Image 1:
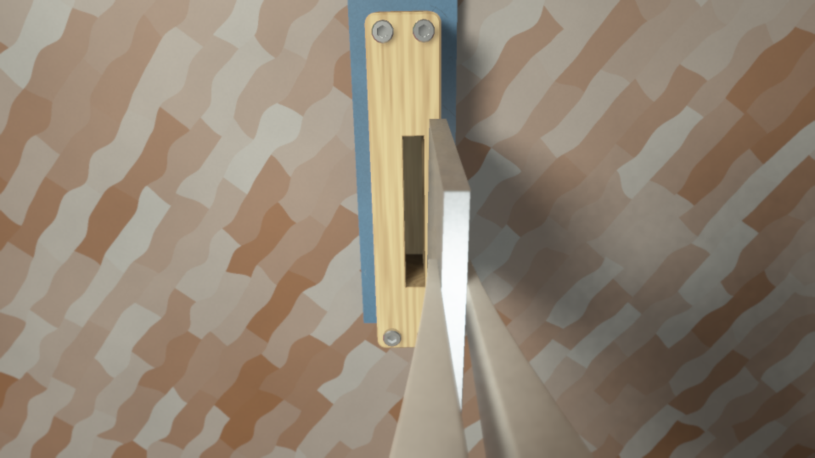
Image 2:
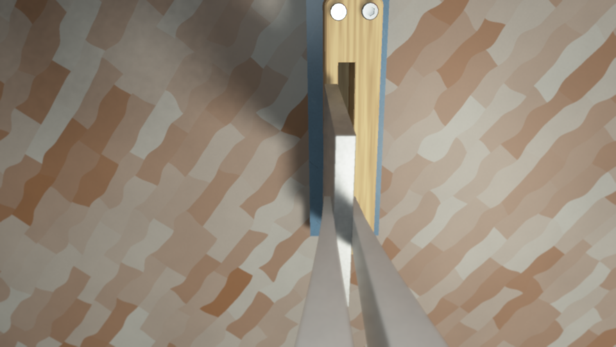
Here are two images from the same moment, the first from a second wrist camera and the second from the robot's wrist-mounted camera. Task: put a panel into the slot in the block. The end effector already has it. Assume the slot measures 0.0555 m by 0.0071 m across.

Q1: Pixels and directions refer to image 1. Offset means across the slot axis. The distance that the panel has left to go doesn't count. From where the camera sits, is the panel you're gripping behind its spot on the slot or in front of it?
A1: In front

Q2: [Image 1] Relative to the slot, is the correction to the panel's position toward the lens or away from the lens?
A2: Away from the lens

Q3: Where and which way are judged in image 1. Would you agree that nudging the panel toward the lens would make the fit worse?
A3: Yes

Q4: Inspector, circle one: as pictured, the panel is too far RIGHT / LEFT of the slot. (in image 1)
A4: Right
